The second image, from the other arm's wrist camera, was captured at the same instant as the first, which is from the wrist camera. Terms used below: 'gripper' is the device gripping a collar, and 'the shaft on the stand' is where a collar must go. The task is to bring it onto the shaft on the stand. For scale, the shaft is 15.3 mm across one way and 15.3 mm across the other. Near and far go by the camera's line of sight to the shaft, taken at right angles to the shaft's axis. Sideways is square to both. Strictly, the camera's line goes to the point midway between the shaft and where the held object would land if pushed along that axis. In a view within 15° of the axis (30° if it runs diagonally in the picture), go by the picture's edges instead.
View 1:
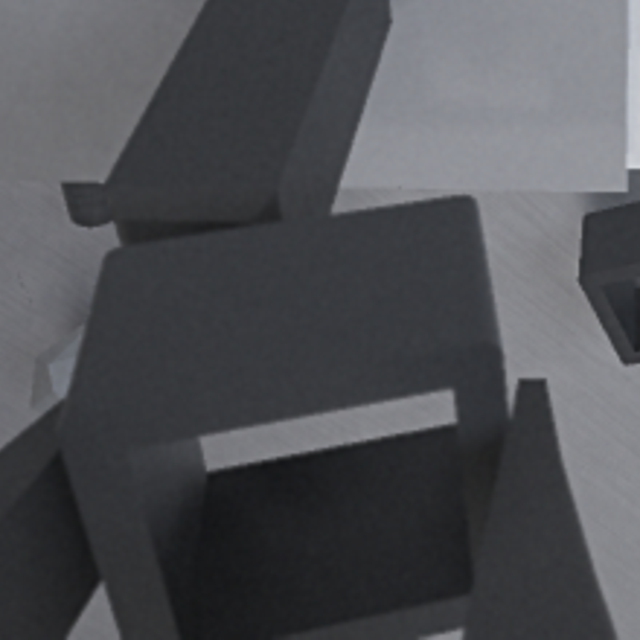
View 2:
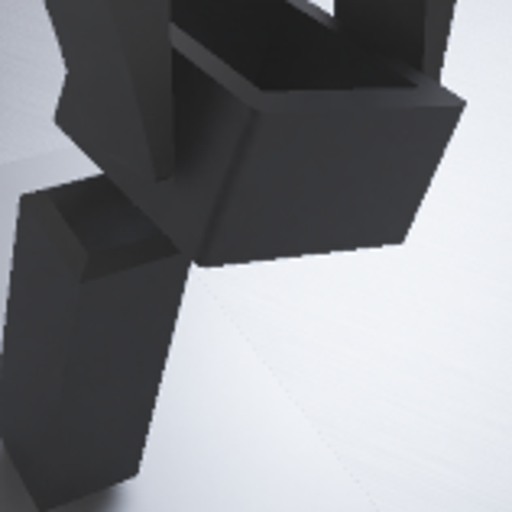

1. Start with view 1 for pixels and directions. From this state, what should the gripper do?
Swing the collar's tail end 10° left and 12° away from the camera, pivoting on its leading end. Move the collar 12.5 mm left. Then push it straight on.
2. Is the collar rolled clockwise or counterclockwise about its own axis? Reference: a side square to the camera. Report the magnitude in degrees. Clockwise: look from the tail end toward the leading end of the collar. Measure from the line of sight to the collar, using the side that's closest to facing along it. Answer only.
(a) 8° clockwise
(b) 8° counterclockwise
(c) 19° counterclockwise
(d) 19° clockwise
b
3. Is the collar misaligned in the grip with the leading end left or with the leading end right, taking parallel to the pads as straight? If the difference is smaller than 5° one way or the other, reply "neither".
left
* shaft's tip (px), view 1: [198, 265]
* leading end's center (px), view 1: [318, 354]
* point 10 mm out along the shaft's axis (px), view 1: [158, 358]
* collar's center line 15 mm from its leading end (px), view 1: [315, 494]
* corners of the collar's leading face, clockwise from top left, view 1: [98, 247], [477, 189], [501, 444], [169, 510]
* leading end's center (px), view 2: [223, 180]
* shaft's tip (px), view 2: [108, 209]
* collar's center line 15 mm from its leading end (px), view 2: [265, 65]
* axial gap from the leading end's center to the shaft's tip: 5.4 mm
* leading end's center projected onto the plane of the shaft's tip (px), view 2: [214, 214]
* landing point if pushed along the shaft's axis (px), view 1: [332, 306]
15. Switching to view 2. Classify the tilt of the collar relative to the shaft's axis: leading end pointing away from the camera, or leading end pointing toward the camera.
toward
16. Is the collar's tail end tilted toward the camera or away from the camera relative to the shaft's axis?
away
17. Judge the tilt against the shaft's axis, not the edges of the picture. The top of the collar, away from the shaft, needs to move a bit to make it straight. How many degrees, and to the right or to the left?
6° to the left
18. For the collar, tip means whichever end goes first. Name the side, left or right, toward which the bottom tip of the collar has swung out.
left
